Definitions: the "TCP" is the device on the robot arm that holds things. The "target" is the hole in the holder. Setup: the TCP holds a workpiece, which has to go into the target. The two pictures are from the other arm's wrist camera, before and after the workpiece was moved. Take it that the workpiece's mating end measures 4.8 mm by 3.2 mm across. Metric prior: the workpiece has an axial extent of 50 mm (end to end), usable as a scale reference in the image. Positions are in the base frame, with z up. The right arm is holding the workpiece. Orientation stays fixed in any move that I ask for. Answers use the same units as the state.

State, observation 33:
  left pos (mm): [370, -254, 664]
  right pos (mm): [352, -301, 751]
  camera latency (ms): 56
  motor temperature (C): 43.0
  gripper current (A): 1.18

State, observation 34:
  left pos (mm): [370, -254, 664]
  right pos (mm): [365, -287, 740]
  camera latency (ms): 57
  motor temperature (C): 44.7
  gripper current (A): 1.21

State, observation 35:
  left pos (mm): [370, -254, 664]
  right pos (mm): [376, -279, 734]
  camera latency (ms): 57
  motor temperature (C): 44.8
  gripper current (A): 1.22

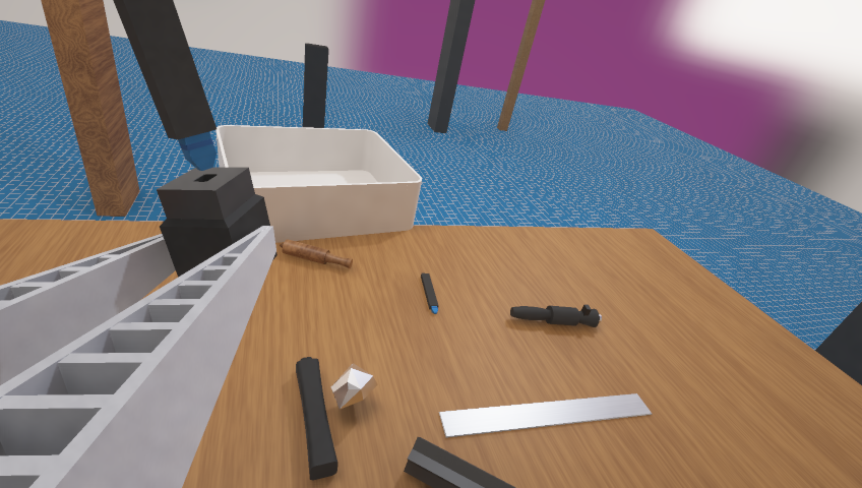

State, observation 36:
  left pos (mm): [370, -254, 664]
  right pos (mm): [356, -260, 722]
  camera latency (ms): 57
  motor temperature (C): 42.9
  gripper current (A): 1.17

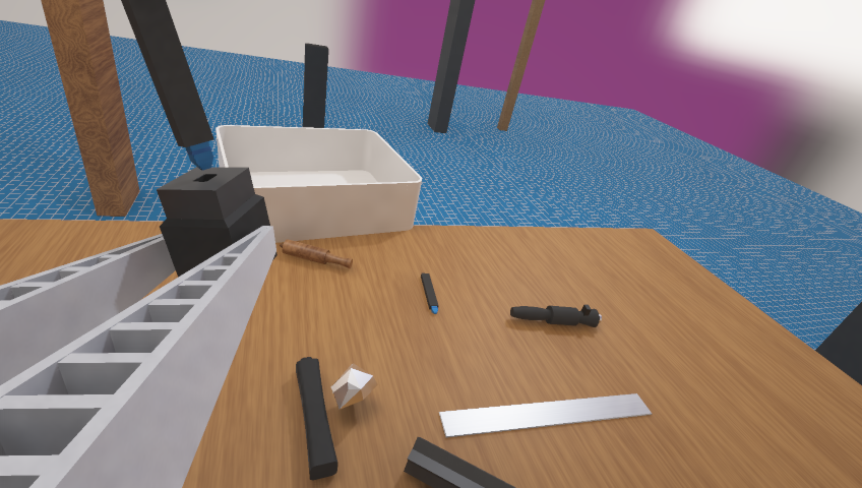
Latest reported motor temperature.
42.9 C
